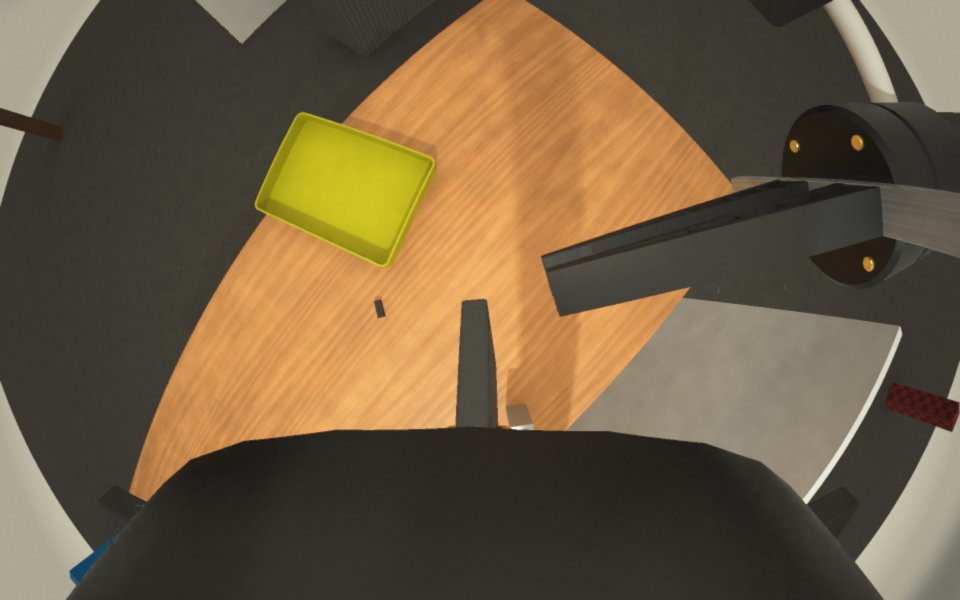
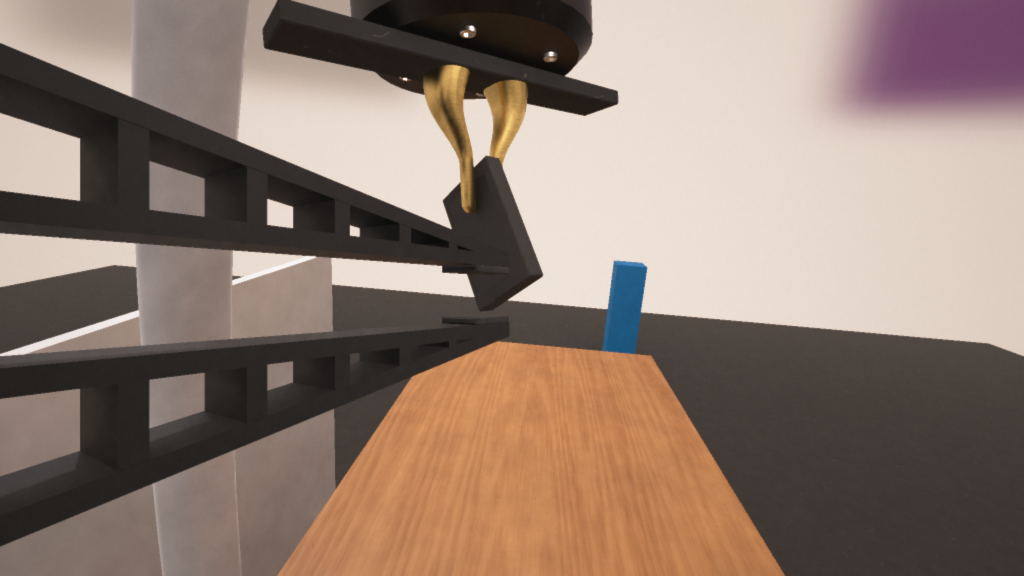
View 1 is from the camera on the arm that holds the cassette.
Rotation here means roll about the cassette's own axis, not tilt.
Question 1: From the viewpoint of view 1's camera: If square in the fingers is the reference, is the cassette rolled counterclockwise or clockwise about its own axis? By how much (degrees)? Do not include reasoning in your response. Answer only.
counterclockwise, 7 degrees
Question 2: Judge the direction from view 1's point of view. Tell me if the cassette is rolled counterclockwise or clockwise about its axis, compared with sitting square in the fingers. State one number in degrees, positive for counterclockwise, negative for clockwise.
+7
